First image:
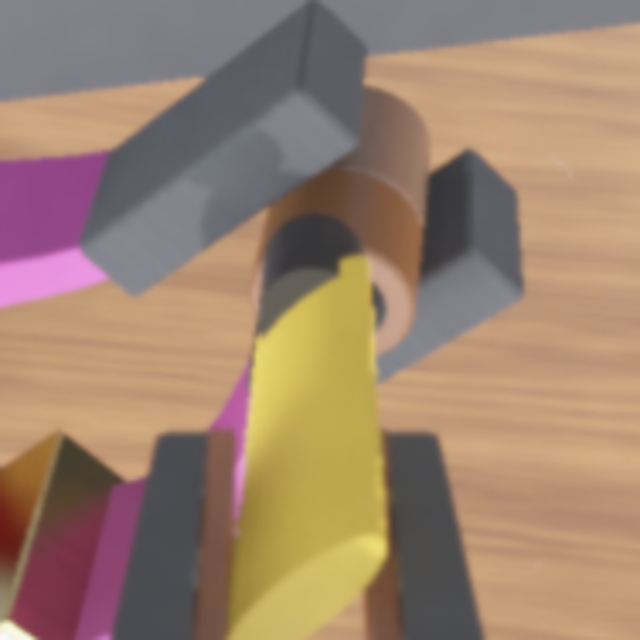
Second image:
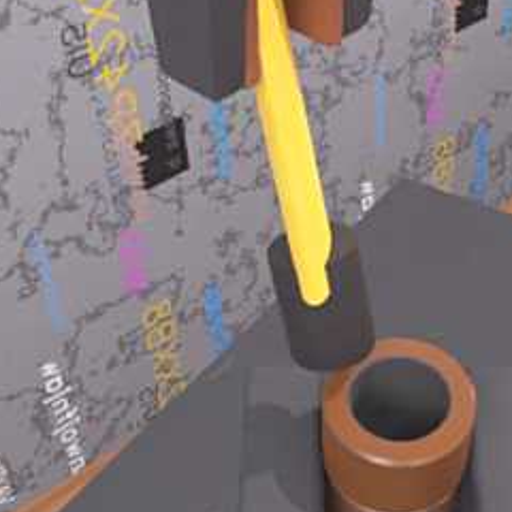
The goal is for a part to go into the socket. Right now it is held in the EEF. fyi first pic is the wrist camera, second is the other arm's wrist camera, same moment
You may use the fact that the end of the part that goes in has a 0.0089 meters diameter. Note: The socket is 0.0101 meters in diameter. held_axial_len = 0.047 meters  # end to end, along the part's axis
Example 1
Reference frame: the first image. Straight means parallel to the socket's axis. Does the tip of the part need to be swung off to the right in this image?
Yes.
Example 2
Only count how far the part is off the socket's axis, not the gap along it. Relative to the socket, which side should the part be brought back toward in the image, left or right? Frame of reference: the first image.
Right
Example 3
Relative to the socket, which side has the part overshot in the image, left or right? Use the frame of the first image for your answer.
Left
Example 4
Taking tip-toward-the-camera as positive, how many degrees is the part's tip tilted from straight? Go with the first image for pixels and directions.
-21 degrees
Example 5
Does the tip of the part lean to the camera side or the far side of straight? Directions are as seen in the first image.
It leans to the far side, by 21°.
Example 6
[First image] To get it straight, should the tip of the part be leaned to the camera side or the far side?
Lean it 21° to the camera side.
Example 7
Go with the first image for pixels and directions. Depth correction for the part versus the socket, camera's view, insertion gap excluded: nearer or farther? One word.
farther
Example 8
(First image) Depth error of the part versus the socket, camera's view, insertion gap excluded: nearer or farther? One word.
nearer
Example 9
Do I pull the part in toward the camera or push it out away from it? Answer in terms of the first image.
Push it out away from the camera, 7.7 mm.
